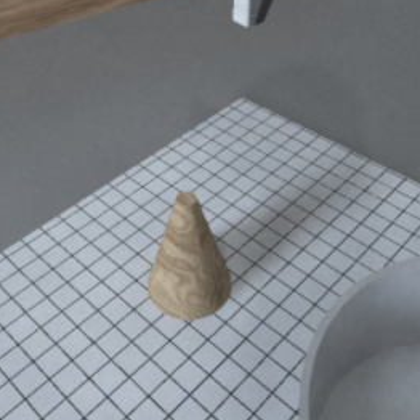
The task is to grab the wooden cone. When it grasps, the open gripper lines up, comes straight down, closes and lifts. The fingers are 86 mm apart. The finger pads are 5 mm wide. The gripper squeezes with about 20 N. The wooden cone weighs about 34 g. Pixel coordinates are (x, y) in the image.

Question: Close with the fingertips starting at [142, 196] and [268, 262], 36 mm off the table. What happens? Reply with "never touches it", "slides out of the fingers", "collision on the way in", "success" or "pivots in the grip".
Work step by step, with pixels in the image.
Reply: Way in: clear.
The fingers overlap it by 11 mm from their tips.
They meet a corner or a slope.
That's too steep for friction to hold.
Answer: slides out of the fingers
